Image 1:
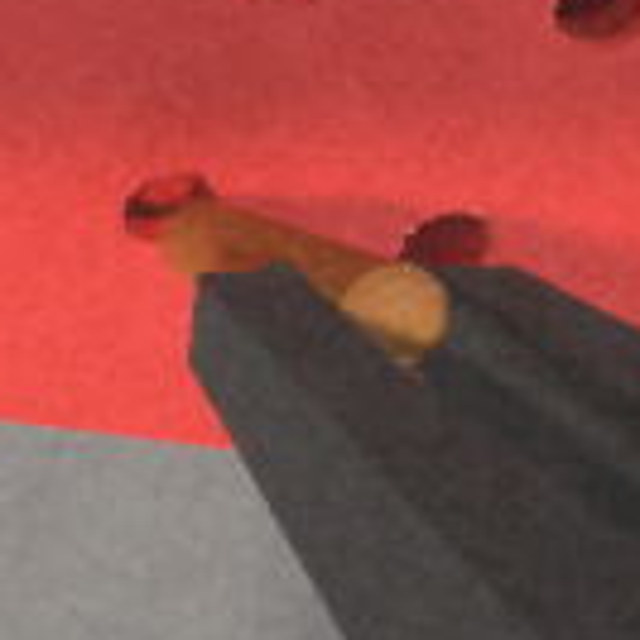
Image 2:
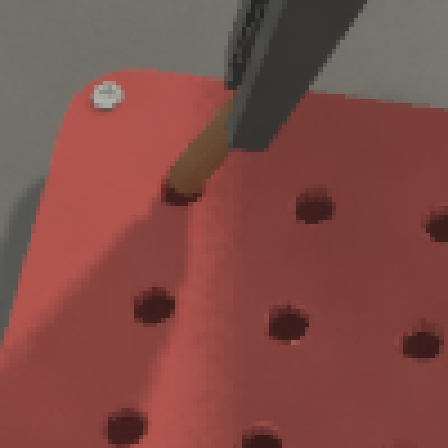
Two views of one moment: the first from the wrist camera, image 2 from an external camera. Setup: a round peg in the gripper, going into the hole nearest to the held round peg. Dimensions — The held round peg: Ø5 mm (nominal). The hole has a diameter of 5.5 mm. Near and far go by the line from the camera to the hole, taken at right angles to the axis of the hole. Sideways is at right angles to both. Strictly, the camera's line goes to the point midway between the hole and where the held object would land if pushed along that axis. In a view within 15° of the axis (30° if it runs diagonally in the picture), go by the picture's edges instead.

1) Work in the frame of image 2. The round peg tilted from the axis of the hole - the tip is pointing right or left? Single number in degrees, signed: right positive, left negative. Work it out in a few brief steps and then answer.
Tip at [182, 180]
10 mm back along its center line: [213, 144]
If it were straight, that would be at [175, 143]
The difference has a component of 37.7 px right
At about 7.56 px/mm, that's 37.7 / 7.56 = 5.0 mm
Its back end leans asin(5.0 / 10) = 30° that way, so its tip points left
=> -30
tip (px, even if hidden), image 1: [199, 238]
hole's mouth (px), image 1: [171, 213]
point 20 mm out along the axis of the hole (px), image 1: [278, 436]
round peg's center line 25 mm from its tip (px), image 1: [377, 310]
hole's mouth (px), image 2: [181, 187]
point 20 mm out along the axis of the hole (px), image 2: [166, 112]
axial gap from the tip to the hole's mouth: 3.2 mm
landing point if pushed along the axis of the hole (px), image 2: [185, 191]
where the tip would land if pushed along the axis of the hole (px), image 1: [184, 207]
